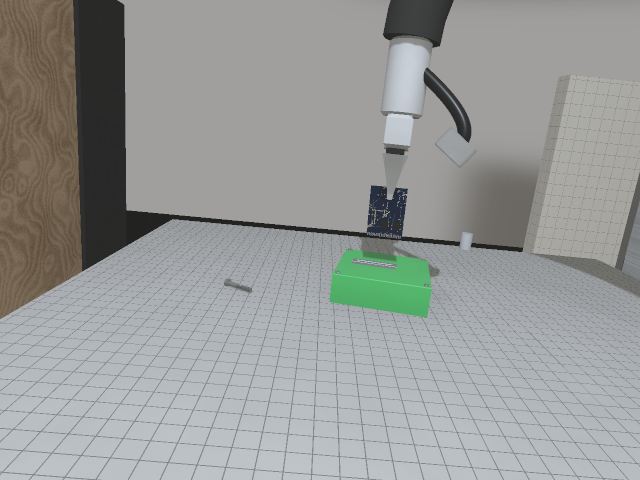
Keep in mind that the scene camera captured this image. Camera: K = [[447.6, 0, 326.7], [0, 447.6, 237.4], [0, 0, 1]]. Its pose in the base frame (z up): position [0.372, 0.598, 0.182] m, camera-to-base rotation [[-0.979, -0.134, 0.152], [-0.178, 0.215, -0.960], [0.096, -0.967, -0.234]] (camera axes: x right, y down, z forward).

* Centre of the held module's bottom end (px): (383, 236)
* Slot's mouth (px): (374, 262)
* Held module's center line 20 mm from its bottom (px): (385, 220)
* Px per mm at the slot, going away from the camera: 0.2
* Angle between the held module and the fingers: 8°
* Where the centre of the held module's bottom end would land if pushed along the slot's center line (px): (380, 263)
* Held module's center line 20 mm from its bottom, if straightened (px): (386, 220)
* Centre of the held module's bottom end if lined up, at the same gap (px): (378, 236)

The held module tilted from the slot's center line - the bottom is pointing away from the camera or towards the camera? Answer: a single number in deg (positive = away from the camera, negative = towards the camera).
6

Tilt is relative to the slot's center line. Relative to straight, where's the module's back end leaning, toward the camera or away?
It's leaning toward the camera.

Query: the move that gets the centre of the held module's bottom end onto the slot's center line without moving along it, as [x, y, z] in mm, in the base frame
[7.1, -0.7, 0.0]

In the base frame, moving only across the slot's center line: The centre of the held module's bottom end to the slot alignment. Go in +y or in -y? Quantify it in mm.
Hard to tell from this view: probably between 15 mm -y and 3 mm +y. A closer look or another angle would help.

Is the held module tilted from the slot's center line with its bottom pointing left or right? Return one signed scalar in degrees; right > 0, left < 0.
1

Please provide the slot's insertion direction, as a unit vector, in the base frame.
[0.00, 0.00, -1.00]

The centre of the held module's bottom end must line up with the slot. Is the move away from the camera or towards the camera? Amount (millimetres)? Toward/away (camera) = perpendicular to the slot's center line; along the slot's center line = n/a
Unclear from this view: somewhere between 2 mm towards and 17 mm away. I'd look again from closer, or from another side.

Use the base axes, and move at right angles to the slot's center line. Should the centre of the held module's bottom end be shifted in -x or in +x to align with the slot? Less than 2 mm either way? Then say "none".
+x
